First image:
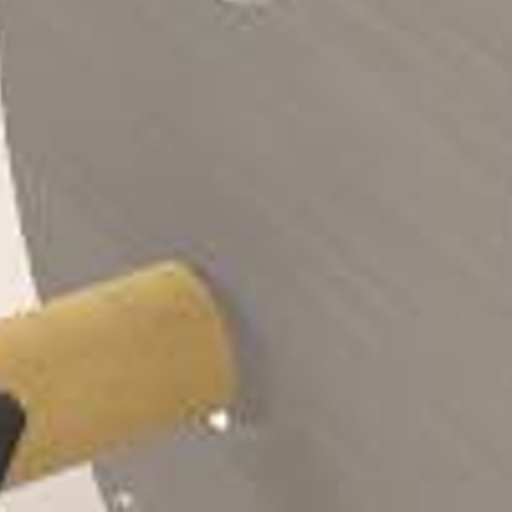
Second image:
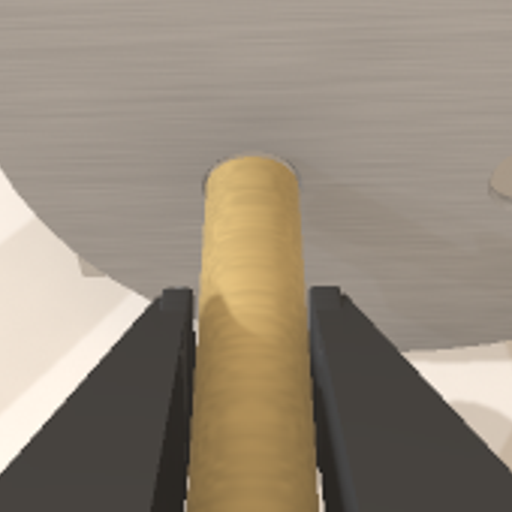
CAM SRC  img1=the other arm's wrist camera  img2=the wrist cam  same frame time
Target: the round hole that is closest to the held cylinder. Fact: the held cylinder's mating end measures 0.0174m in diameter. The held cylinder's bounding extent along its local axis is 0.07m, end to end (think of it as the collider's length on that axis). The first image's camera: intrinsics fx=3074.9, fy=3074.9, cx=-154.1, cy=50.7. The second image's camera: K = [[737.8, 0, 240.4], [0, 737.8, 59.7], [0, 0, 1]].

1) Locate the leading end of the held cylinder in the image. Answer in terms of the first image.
[191, 337]
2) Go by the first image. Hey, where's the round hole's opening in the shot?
[218, 354]
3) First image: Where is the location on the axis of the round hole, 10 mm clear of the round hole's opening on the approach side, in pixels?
[140, 383]
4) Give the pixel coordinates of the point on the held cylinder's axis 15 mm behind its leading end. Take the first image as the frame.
[71, 380]
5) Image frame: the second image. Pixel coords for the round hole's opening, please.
[252, 187]
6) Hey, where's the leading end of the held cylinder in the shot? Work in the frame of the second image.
[252, 188]
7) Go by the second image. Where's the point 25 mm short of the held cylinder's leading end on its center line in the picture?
[252, 307]
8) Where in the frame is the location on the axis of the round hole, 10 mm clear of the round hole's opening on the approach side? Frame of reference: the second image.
[253, 228]
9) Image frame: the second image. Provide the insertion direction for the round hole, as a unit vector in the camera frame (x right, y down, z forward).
[0.00, -0.63, 0.78]
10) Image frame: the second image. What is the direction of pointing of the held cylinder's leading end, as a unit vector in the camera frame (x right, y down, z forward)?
[0.01, -0.63, 0.77]
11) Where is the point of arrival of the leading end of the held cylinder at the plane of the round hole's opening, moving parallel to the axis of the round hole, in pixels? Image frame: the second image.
[252, 174]
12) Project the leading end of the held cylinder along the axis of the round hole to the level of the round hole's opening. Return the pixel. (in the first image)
[219, 327]
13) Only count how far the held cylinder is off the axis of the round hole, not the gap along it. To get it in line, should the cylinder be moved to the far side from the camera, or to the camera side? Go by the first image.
To the far side from the camera, 3 mm.
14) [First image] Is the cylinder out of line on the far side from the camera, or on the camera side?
On the camera side, 3 mm.
